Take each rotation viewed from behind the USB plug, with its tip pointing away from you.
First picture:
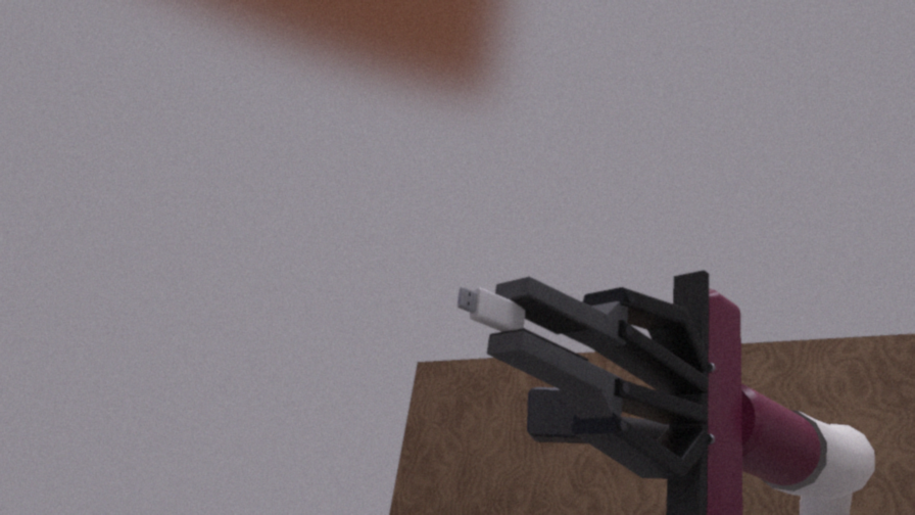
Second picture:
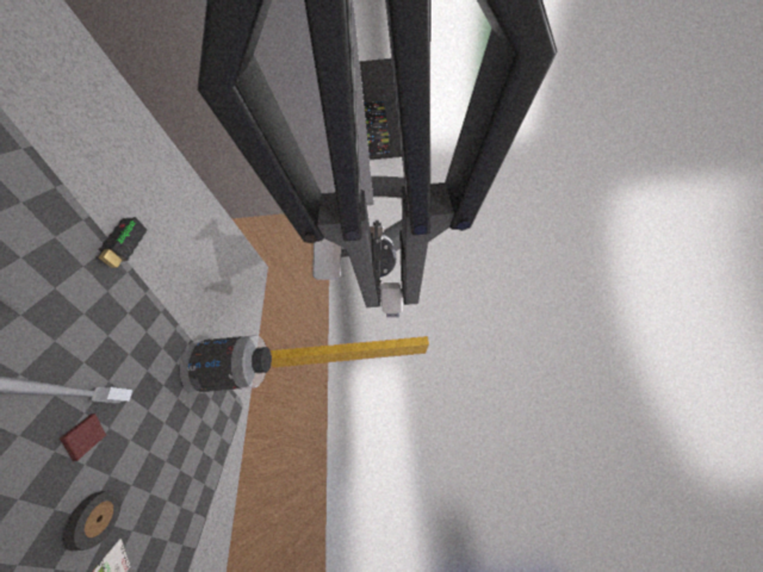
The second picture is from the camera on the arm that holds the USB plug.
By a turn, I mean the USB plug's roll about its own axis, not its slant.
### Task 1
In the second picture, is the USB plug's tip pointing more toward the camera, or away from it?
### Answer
Away
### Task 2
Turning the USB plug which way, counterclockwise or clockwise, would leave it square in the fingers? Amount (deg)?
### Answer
4 deg counterclockwise
